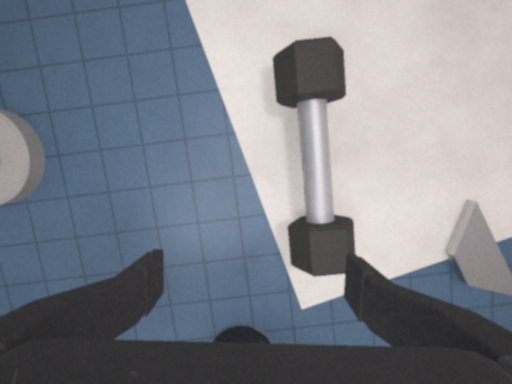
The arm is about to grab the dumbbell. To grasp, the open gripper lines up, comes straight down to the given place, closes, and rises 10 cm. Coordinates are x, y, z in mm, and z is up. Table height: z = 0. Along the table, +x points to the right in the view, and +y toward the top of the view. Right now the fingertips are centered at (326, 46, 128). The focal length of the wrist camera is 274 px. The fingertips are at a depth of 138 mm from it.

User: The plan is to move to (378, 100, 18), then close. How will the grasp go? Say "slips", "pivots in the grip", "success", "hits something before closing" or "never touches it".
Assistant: success

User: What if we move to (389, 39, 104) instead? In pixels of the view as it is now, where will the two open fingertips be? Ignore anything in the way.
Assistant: (283, 265) and (436, 269)

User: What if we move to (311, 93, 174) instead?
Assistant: (58, 191) and (347, 198)

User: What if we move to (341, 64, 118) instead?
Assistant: (196, 231) and (367, 236)

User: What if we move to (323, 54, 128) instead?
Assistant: (157, 255) and (339, 260)
